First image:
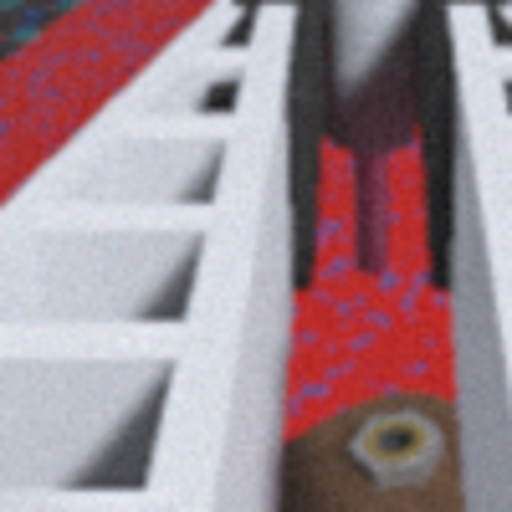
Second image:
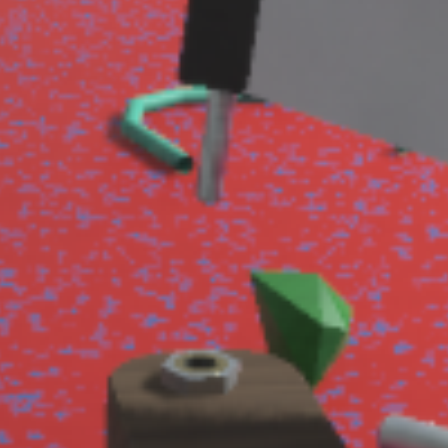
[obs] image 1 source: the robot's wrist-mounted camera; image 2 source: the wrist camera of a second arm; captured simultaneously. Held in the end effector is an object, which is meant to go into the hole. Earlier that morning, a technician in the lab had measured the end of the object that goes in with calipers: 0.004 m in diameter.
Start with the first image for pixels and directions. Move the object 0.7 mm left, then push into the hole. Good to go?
No. Swing the object's tail end 8° left and 4° farther from the camera, pivoting on its leading end. Then make that move, and slide it straight in.
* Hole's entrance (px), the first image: (395, 440)
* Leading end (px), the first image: (371, 269)
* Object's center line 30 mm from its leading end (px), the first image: (371, 31)
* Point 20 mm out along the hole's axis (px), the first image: (370, 301)
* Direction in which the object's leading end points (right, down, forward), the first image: [0.00, 0.90, 0.44]
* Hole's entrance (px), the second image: (201, 363)
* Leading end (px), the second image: (207, 201)
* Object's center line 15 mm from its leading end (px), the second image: (222, 97)
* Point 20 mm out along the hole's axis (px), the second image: (206, 230)
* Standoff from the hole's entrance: 24.0 mm
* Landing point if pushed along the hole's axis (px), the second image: (200, 361)
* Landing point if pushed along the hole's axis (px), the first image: (401, 437)
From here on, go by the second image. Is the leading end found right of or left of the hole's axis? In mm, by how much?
Left, 0.1 mm
